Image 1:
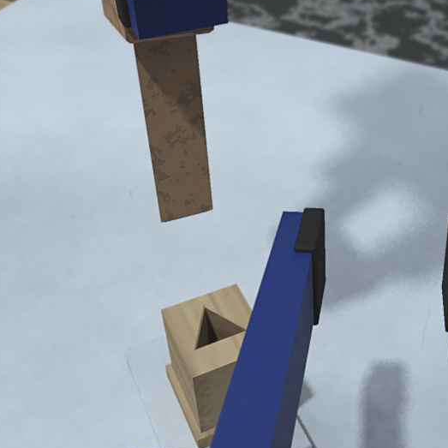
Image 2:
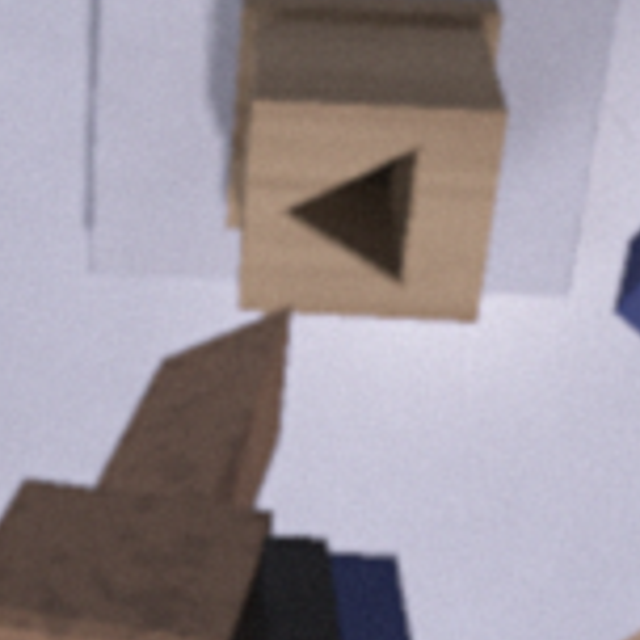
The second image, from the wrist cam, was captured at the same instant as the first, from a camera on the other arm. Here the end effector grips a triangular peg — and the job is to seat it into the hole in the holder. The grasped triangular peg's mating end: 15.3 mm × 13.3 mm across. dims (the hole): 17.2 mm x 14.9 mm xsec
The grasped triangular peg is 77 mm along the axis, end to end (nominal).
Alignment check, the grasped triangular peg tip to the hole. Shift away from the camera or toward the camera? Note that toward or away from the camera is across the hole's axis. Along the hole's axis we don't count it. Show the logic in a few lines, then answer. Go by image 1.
Image 1: tip at [182, 210], hole at [216, 327]
Image 2: tip at [246, 364], hole at [368, 215]
Let g be the gap along the axis, d the offset away from image 1's camera, and s the offset to the right in image 1
s ≈ -5.7 mm
In image 1 it looks 34.7 mm out along the axis: 0.62 g + 0.79 d + 0.02 s = 34.7
In image 2 it looks -14.0 mm across the axis (right is positive): -0.89 d + 0.45 s = -14.0
Solving: g = 39.8 mm, d = 12.8 mm
Answer: Toward
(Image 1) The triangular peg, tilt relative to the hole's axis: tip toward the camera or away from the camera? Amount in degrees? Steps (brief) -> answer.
If it were straight, the triangular peg would be seen about 49° from end-on
It's seen about 58° from end-on
Its back end leans 58 - 49 = 9° away from the camera, so its tip points toward the camera
Answer: 9° toward
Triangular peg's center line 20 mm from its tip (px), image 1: [174, 149]
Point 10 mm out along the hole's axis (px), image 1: [213, 307]
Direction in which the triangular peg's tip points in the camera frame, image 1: [-0.04, 0.81, 0.59]
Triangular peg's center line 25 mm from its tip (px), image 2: [203, 462]
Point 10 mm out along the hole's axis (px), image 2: [371, 246]
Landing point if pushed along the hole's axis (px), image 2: [250, 225]
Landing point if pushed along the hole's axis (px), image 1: [194, 300]
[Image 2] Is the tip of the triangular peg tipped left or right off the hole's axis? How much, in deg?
8° right
